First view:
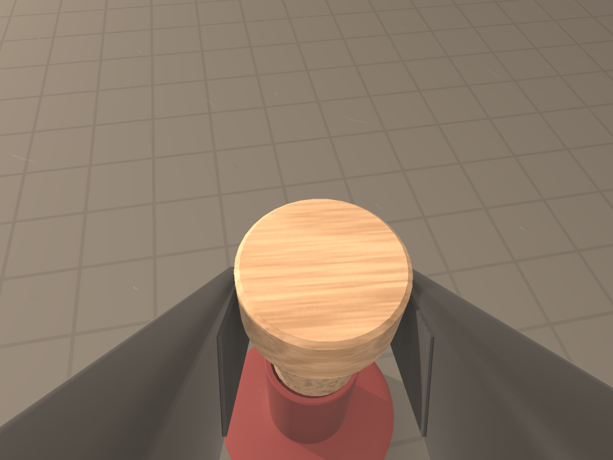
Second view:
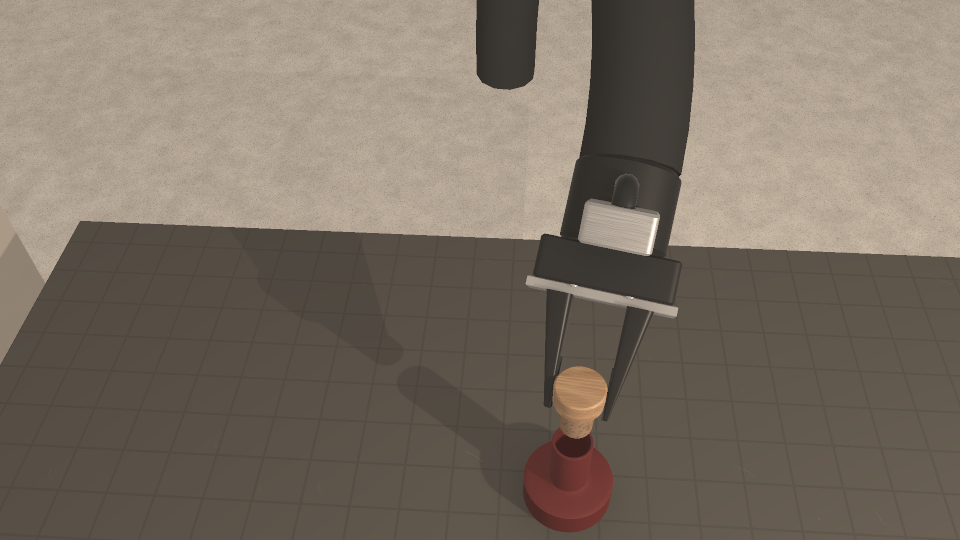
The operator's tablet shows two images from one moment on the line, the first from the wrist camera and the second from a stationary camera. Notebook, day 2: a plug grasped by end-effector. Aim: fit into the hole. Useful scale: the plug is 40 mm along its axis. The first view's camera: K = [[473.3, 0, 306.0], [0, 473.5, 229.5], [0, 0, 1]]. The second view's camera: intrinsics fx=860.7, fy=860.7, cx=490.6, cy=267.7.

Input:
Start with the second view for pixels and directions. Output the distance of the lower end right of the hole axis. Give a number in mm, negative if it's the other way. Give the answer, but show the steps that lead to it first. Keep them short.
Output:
Lower end at x=575, y=424, hole at x=572, y=441
Gap along the axis ≈ 12.6 mm
Pushed straight in, it lands at x=574, y=435
Its miss has a component of 0.7 px right
Scale that way ≈ 1.6 px/mm
Offset = 0.7 / 1.6 = 0.4 mm
Final answer: 0.4

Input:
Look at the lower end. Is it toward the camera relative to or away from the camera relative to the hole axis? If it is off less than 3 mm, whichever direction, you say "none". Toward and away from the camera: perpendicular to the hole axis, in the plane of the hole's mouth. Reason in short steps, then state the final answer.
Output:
The second view: lower end at x=575, y=424, hole at x=572, y=441
The first view: lower end at x=314, y=353, hole at x=312, y=355
Let g be the gap along the axis, d the offset away from the second view's camera, and s the offset to the right in the second view
s ≈ 0.4 mm
In the second view it looks 10.7 mm out along the axis: 0.53 g + 0.85 d = 10.7
In the first view it looks 0.4 mm out along the axis: 0.39 g - 0.91 d - 0.17 s = 0.4
Solving: g = 12.5 mm, d = 4.8 mm
Final answer: away
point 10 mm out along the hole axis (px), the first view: x=314, y=339
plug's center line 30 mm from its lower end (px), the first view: x=321, y=291
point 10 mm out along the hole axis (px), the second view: x=573, y=432
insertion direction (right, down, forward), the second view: [0.00, 0.68, 0.73]
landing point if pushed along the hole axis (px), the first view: x=312, y=373
